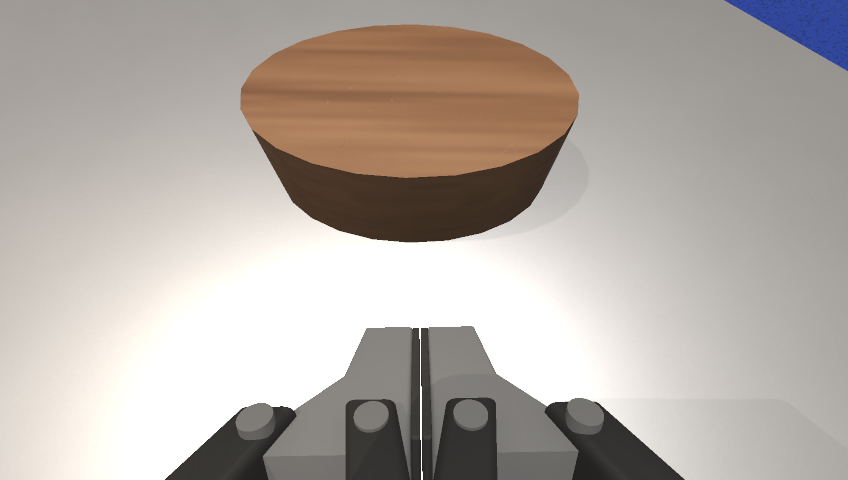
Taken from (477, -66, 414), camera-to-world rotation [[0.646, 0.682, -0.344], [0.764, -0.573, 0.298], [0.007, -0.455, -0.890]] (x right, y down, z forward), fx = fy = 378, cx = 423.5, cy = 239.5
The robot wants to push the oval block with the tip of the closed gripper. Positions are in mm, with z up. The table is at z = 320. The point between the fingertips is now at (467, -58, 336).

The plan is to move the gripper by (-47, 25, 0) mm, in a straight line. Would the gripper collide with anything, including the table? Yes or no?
Yes
